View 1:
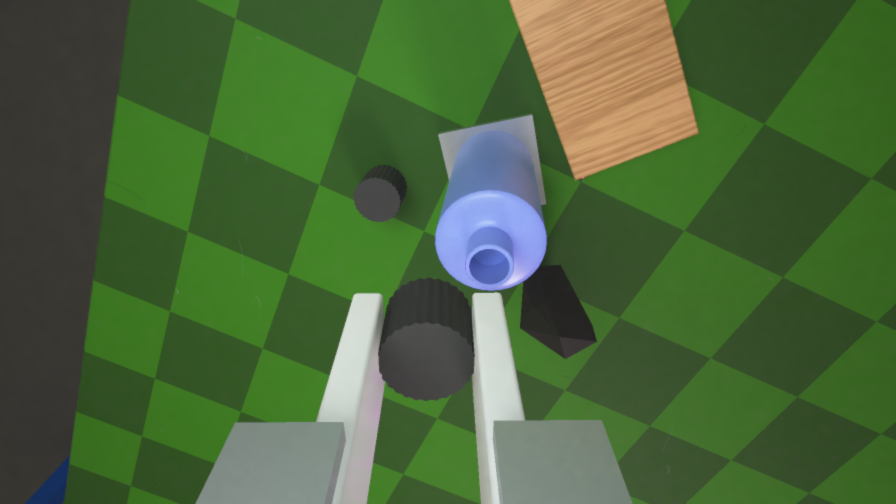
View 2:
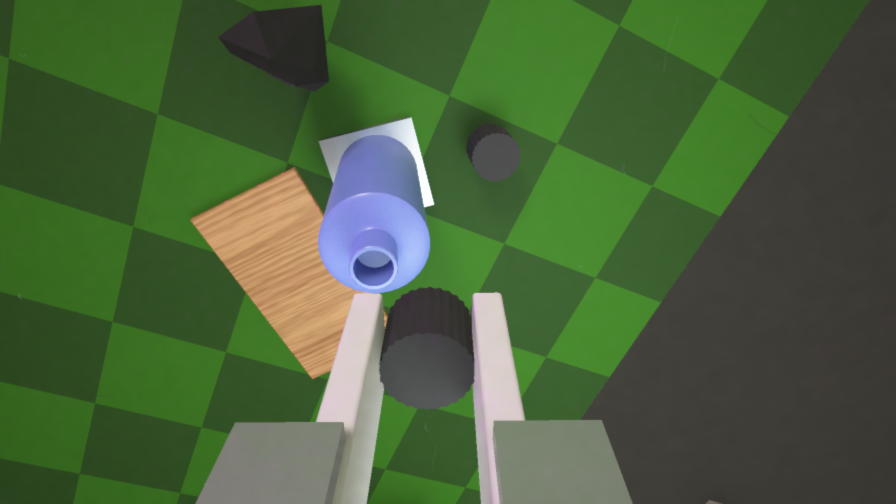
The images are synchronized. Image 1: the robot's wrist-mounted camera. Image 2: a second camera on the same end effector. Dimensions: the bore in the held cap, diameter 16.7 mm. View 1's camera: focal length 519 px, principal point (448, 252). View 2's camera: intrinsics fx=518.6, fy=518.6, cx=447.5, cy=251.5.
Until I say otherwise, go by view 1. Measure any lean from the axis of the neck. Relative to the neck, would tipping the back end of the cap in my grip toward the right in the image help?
No
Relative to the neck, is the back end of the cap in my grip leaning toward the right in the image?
Yes
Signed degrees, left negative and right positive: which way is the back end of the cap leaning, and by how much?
+6°
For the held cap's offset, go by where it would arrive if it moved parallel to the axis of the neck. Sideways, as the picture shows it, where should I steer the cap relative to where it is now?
Further right
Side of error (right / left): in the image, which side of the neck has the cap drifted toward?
Left
